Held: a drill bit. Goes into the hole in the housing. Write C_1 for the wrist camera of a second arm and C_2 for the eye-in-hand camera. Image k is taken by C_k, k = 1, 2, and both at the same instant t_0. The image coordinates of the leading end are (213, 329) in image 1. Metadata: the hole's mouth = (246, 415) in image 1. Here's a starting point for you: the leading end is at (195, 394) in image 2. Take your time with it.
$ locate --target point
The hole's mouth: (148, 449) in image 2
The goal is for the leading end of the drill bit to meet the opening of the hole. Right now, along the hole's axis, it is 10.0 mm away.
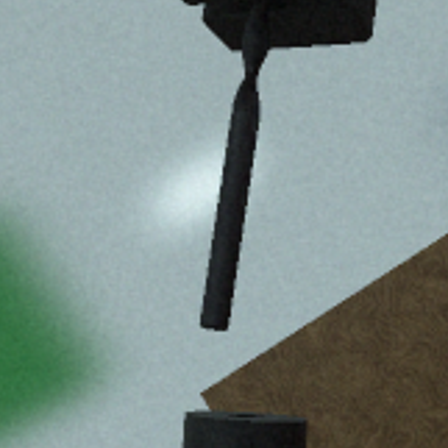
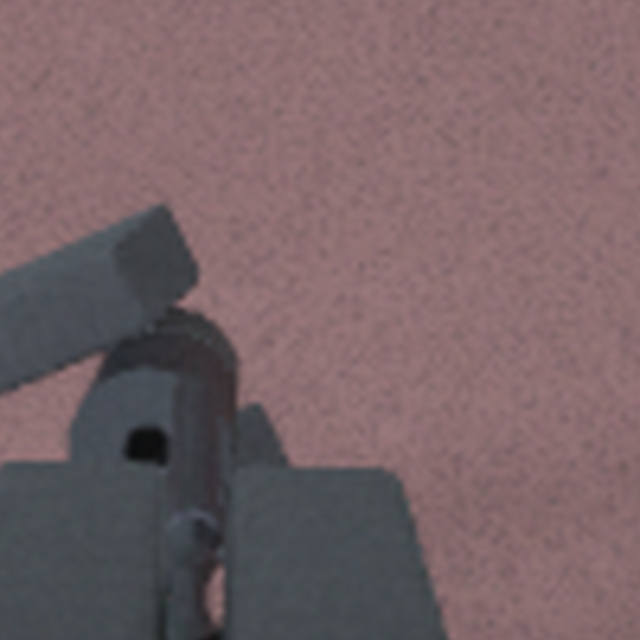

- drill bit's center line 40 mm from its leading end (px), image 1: (260, 15)
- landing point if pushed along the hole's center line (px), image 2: (202, 364)
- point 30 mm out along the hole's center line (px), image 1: (262, 153)
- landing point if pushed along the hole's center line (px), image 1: (208, 409)
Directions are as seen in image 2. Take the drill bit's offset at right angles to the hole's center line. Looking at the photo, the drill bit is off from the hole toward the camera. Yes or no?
Yes
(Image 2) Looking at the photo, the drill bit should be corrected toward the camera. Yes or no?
No
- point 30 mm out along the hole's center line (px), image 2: (108, 580)
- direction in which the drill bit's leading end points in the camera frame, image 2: [-0.07, -0.20, 0.98]
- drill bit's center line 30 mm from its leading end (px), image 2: (193, 558)
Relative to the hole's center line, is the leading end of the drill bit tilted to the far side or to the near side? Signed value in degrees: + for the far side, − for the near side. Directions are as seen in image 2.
-3
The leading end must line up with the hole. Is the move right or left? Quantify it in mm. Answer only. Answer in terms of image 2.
left, 2.6 mm
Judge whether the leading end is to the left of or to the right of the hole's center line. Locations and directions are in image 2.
right
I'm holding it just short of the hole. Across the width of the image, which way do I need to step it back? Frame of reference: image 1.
To the right.
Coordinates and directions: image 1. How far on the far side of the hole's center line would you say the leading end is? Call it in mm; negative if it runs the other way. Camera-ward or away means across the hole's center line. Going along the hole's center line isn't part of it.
7.4
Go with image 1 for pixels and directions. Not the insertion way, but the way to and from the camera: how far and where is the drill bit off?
7.4 mm too far from the camera
